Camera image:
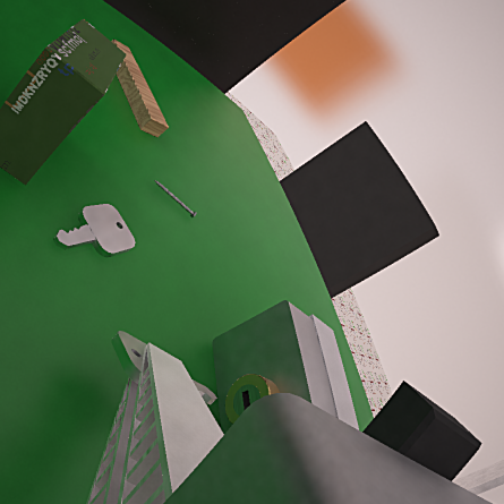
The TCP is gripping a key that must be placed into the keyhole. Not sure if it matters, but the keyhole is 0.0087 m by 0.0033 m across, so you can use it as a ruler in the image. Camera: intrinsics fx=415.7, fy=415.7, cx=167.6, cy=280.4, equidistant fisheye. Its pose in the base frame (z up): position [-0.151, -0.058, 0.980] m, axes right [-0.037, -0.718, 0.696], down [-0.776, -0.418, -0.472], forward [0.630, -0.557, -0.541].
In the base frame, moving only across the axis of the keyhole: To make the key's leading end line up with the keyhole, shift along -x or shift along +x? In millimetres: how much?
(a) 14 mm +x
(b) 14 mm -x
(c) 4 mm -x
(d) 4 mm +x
d
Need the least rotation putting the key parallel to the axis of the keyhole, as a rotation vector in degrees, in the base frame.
[-3, 0, 4]
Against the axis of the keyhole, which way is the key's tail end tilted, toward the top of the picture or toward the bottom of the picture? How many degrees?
up, 5 deg
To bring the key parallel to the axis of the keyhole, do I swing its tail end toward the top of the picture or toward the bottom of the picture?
down
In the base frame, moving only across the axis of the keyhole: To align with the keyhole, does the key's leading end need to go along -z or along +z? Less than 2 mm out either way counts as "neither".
neither
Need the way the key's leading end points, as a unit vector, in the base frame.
[-0.07, -1.00, -0.04]
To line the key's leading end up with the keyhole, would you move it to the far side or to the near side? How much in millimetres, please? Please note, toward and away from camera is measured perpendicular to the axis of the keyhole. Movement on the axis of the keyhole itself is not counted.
far side, 2 mm
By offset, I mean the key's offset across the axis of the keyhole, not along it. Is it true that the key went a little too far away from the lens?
No
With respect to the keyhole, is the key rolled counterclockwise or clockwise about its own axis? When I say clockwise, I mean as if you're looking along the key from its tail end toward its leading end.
counterclockwise
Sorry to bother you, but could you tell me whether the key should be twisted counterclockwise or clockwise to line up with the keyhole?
Clockwise
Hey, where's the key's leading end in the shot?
(213, 398)
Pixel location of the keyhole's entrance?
(246, 400)
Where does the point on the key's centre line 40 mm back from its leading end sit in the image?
(134, 358)
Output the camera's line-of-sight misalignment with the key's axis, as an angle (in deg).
44 deg
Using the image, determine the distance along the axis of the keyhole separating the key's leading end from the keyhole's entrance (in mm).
22 mm
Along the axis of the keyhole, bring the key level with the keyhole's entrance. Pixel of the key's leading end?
(247, 410)
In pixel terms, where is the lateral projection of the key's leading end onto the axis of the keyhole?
(212, 387)
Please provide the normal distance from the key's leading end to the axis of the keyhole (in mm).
4 mm
